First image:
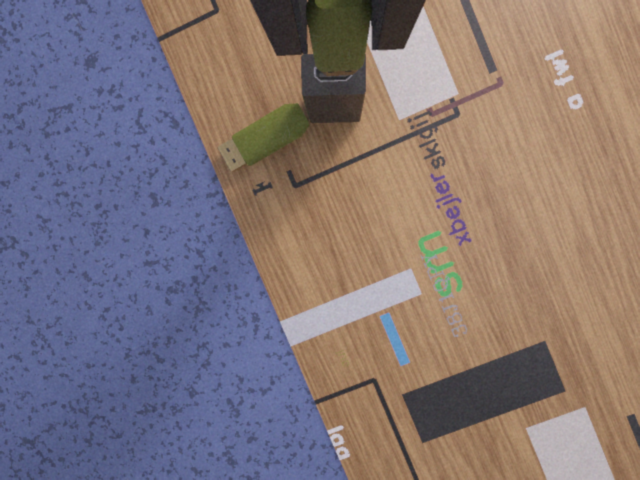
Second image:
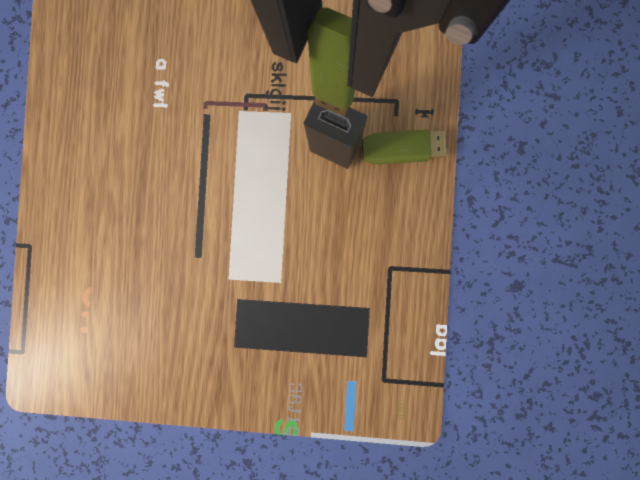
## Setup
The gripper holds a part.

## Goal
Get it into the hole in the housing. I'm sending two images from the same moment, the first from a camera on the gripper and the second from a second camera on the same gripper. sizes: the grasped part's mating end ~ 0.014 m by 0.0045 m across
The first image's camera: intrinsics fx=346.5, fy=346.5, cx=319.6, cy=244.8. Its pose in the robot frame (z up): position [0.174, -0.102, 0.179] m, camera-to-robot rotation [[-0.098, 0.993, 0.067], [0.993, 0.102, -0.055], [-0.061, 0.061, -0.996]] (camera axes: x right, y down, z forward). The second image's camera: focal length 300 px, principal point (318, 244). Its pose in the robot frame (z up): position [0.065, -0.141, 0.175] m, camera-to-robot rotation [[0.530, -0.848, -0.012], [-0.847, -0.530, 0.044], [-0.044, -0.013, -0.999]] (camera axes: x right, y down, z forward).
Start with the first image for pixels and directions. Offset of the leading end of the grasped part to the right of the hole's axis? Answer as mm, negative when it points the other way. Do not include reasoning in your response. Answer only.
2

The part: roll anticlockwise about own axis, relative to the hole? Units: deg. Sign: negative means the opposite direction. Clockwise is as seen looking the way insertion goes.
1

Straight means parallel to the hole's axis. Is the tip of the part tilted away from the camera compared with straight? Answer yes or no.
yes

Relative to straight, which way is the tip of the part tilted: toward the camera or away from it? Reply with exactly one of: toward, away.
away

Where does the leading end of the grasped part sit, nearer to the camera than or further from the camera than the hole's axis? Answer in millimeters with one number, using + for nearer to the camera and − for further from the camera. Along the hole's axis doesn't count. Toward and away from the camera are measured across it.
2
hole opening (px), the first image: (333, 74)
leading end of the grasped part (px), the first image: (339, 69)
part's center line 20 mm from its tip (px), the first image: (339, 44)
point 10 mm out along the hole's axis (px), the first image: (332, 62)
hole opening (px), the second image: (335, 120)
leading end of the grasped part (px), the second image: (332, 106)
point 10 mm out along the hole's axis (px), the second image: (335, 110)
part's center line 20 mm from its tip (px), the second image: (333, 78)
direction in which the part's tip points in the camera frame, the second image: [0.02, 0.06, 1.00]
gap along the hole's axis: 8 mm
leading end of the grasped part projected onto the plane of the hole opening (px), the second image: (332, 114)
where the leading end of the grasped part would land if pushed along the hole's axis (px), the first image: (339, 78)

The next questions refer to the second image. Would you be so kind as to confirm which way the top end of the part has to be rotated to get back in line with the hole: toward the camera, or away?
Toward
